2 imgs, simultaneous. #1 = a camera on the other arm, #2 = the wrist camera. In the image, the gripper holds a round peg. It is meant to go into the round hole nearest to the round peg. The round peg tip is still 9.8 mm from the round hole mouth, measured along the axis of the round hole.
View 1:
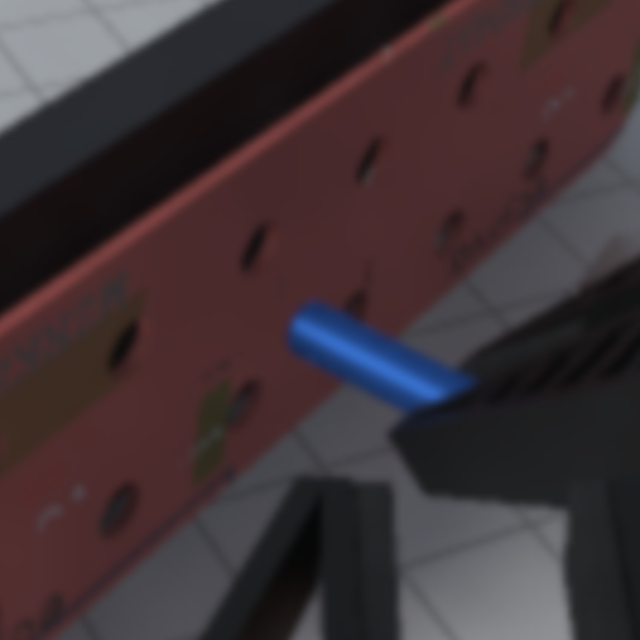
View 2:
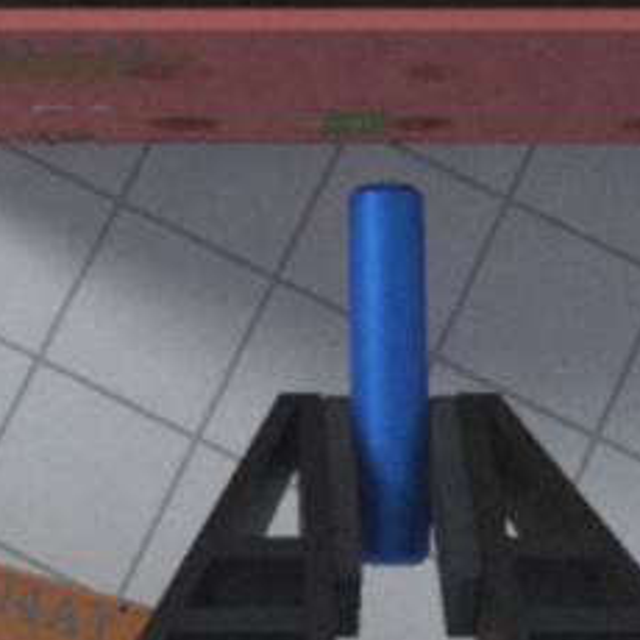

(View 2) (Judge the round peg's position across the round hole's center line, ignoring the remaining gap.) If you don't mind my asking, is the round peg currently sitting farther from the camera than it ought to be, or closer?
farther
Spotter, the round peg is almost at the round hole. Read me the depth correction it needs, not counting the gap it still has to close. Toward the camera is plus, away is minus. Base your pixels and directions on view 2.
+2.1 mm
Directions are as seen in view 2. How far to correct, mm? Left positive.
-5.6 mm
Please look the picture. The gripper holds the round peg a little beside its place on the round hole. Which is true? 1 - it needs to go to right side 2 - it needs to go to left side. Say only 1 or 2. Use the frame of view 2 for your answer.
1
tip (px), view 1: (299, 324)
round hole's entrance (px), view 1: (259, 249)
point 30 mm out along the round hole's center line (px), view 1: (478, 359)
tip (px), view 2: (385, 186)
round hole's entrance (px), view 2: (447, 71)
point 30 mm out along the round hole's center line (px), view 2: (455, 419)
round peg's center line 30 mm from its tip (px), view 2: (391, 537)
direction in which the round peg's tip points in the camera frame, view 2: [0.00, -0.98, 0.18]
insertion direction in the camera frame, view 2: [0.00, -0.98, 0.18]
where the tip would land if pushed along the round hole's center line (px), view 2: (383, 78)
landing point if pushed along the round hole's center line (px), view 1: (230, 288)
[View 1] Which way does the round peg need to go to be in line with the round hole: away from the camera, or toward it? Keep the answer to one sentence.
It needs to go away from the camera.
